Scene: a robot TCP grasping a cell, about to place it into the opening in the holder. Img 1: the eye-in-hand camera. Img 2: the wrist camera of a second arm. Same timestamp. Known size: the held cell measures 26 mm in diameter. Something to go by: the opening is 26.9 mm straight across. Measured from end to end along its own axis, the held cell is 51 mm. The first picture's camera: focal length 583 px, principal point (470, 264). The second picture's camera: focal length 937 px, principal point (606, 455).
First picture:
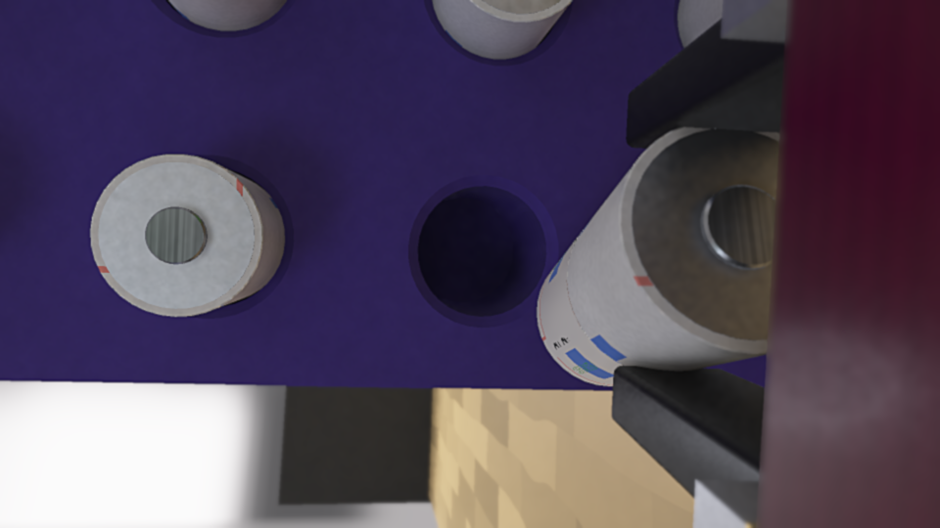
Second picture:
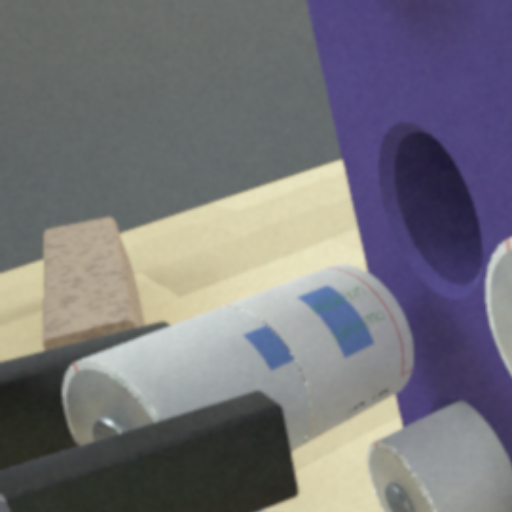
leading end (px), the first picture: (605, 315)
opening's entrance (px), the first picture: (484, 251)
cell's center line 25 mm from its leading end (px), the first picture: (654, 284)
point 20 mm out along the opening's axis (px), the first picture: (505, 252)
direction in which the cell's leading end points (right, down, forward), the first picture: [-0.06, 0.27, 0.96]
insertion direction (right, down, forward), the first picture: [-0.15, -0.03, 0.99]
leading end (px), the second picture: (360, 332)
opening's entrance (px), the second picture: (428, 214)
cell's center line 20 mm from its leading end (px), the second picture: (278, 370)
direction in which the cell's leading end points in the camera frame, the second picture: [0.51, -0.43, 0.75]
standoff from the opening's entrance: 12.3 mm
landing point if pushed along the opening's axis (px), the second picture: (416, 309)
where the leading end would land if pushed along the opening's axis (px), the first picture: (582, 308)
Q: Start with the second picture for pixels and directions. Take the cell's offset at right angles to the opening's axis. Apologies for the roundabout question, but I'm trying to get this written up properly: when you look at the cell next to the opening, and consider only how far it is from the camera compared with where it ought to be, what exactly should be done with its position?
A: Move it closer to the camera
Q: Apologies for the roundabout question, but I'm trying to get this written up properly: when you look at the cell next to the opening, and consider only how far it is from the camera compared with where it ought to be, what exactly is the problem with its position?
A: It's too far from the camera
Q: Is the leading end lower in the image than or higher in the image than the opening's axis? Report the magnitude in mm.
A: 15.2 mm lower
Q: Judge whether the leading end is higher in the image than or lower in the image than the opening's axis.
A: lower
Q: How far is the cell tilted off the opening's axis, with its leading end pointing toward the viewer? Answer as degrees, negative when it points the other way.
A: -18
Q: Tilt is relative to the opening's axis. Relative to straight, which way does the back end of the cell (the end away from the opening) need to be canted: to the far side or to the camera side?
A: Far side
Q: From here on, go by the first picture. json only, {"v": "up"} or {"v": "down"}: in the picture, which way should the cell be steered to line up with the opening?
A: {"v": "up"}
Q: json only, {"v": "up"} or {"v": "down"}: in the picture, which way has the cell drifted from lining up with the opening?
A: {"v": "down"}
